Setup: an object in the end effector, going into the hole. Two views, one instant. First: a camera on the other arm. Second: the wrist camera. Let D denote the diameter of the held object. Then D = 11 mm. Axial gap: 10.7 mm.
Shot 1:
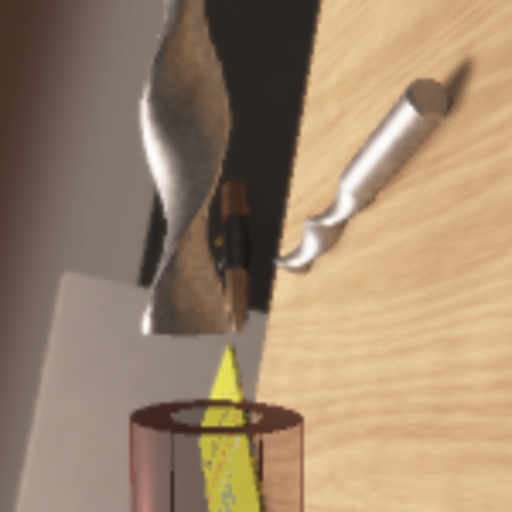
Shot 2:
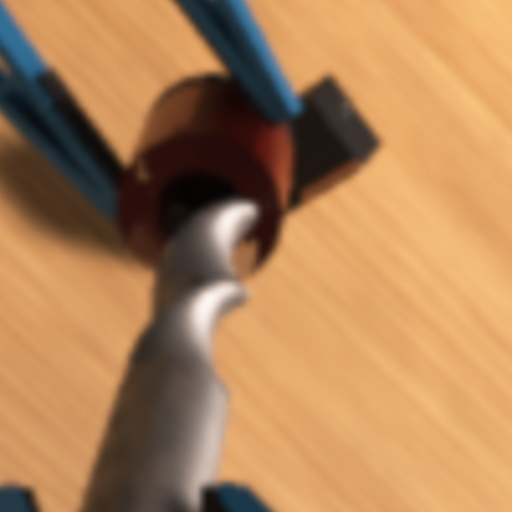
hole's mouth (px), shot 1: (215, 416)
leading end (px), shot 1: (186, 332)
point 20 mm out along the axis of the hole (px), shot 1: (214, 259)
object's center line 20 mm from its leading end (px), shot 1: (185, 174)
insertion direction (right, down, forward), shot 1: [0.02, 1.00, 0.06]
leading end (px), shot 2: (216, 228)
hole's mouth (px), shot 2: (198, 212)
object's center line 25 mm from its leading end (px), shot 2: (198, 300)
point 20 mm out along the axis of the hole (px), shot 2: (185, 264)
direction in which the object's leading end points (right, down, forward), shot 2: [0.27, -0.21, 0.94]
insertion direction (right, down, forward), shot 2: [0.26, -0.21, 0.94]
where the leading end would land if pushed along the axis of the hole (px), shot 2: (222, 201)
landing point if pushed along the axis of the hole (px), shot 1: (187, 416)
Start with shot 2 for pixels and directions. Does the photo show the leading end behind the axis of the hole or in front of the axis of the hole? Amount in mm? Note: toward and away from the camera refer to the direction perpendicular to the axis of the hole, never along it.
2.3 mm in front
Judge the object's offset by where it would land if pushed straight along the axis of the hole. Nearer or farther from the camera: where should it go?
farther
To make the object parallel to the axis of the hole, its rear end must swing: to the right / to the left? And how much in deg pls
0 degrees
